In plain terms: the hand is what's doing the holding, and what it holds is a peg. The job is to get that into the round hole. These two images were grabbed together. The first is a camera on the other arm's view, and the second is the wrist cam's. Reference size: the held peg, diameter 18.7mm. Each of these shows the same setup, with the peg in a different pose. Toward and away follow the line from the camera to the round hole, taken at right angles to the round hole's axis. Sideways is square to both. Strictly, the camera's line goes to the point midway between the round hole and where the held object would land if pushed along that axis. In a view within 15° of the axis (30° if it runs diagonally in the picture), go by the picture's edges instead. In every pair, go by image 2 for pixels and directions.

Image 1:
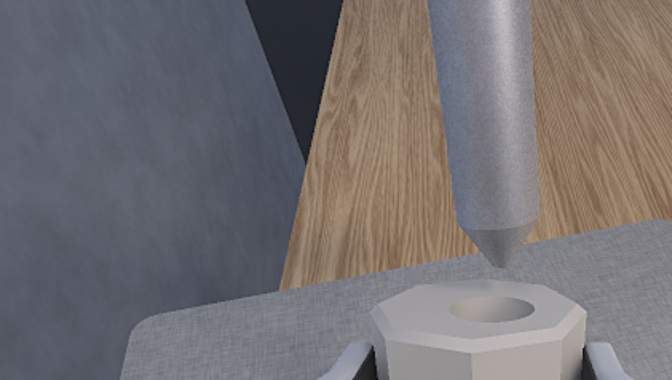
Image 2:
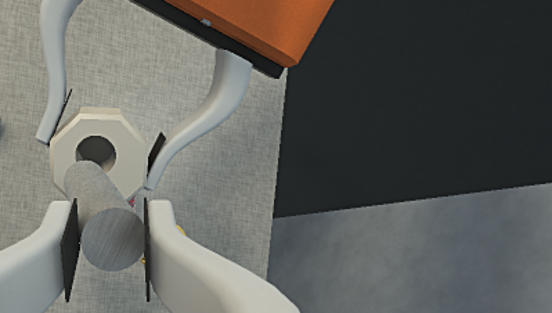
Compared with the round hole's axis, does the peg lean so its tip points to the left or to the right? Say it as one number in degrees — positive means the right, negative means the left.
-8
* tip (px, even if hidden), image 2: [82, 176]
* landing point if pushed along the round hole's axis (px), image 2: [83, 172]

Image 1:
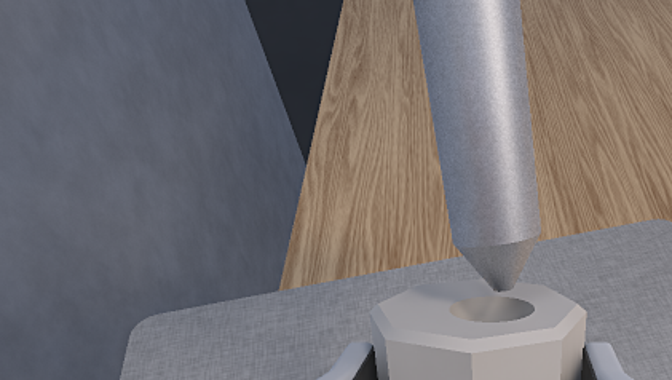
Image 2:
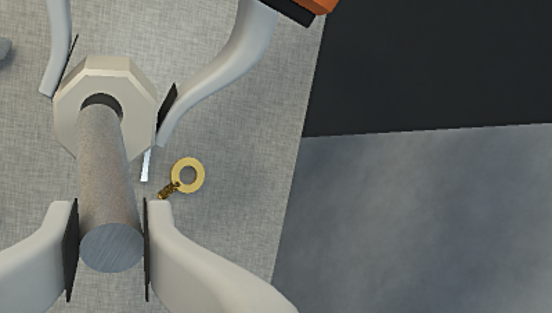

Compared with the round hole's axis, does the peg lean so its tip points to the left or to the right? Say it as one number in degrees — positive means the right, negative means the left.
-7
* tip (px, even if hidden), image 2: [96, 114]
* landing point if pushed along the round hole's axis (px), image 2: [96, 110]

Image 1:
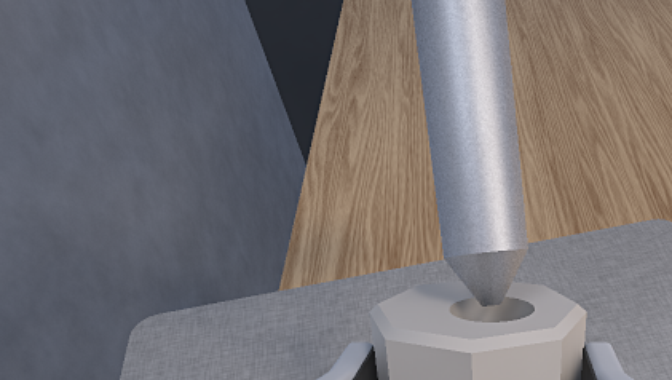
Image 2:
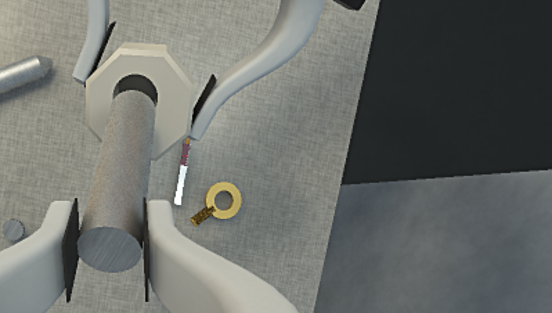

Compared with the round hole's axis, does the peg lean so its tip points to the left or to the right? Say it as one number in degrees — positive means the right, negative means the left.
0
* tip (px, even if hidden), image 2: [135, 98]
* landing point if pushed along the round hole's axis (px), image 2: [135, 98]

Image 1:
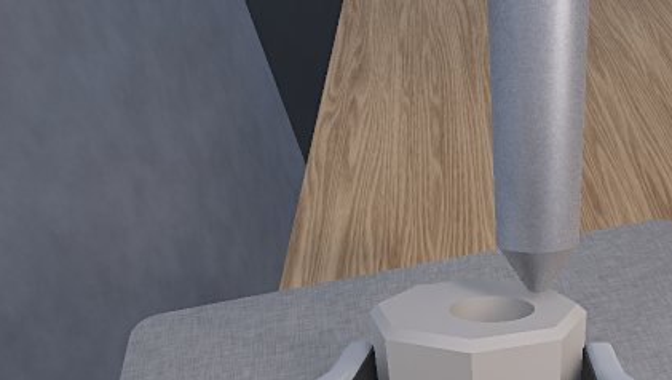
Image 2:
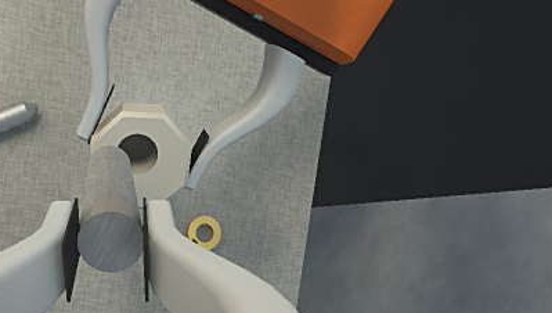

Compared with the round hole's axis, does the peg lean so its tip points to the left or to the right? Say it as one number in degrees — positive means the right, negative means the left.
-3
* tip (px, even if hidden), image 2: [109, 160]
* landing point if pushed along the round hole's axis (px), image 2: [109, 159]

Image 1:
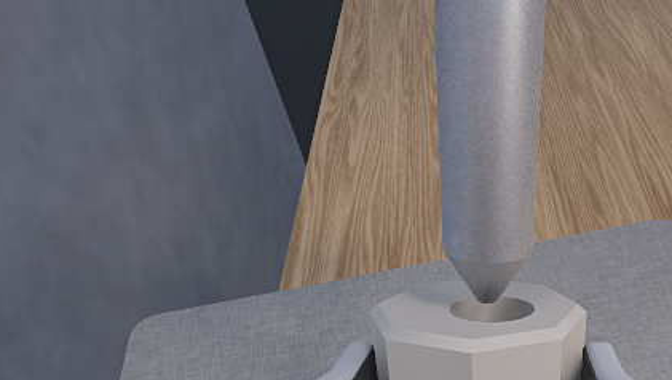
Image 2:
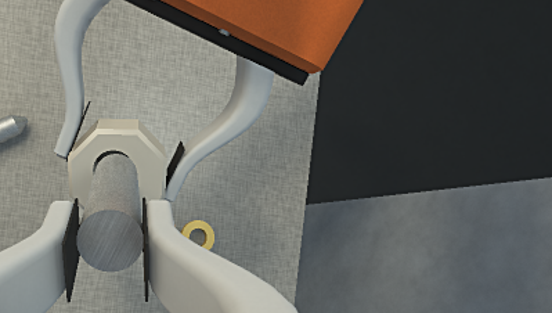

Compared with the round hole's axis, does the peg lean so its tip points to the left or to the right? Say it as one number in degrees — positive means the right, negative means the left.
0
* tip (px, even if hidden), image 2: [116, 169]
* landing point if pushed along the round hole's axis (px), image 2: [116, 167]

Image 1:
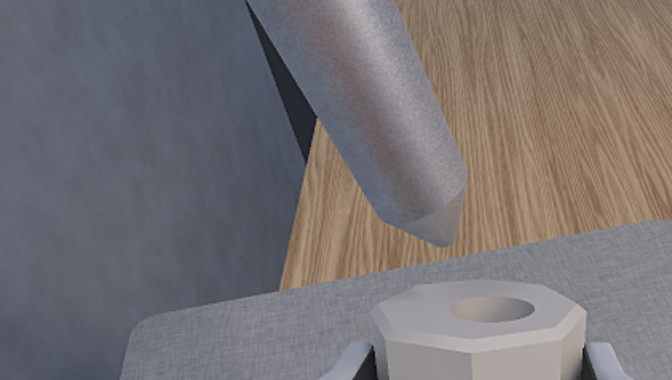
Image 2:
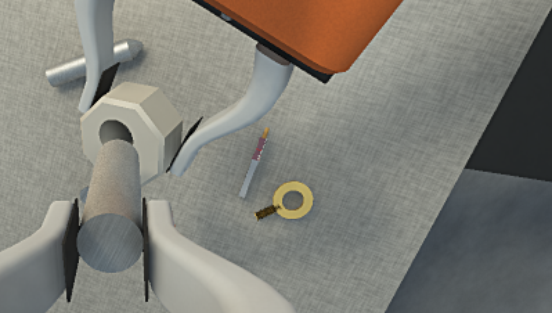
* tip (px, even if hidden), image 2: [118, 153]
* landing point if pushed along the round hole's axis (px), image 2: [134, 139]
